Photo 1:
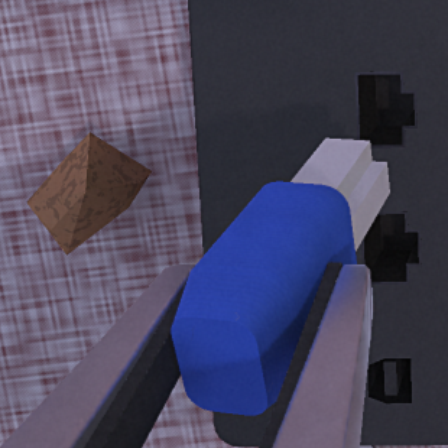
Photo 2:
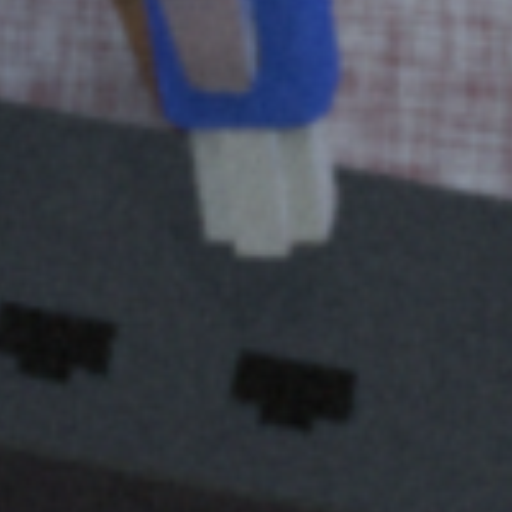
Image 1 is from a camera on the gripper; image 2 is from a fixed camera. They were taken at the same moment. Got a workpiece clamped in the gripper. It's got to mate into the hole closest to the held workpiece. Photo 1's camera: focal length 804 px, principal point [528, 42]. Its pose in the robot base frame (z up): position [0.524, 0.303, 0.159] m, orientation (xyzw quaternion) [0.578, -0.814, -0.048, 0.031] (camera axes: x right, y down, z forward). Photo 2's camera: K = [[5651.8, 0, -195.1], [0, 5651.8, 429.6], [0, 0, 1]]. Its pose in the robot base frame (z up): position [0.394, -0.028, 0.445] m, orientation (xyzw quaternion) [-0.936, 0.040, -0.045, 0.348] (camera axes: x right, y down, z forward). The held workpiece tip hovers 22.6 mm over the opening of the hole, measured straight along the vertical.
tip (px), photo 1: [352, 174]
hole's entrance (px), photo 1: [380, 109]
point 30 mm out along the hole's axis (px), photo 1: [338, 153]
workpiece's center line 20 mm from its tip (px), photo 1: [293, 259]
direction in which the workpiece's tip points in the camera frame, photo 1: [0.16, -0.37, 0.91]
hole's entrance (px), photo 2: [293, 386]
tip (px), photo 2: [272, 223]
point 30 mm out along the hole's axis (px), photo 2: [331, 180]
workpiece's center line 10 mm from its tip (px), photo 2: [259, 138]
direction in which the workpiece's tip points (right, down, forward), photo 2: [0.17, 0.79, 0.59]
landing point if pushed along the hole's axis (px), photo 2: [245, 377]
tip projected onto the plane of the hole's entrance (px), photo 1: [381, 137]

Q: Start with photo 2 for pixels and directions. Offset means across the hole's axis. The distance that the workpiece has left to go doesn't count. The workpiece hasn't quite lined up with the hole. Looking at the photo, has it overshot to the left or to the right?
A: It has overshot to the left.

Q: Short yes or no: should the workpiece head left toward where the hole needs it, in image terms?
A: No

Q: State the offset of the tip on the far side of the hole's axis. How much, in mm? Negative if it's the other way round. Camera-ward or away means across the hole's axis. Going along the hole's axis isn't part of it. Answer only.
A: 0.1

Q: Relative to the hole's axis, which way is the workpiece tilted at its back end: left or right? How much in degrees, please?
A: 15.1 degrees left

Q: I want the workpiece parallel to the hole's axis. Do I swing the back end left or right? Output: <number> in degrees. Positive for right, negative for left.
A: 15.1

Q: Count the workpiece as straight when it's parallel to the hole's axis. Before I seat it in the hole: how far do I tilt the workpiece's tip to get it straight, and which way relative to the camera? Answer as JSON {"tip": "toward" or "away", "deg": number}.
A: {"tip": "away", "deg": 9.9}

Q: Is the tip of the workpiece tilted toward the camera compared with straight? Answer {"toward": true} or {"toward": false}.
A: {"toward": true}

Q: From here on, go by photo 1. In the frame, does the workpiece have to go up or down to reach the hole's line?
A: It has to go up in the frame.

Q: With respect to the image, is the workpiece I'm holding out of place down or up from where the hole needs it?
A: down
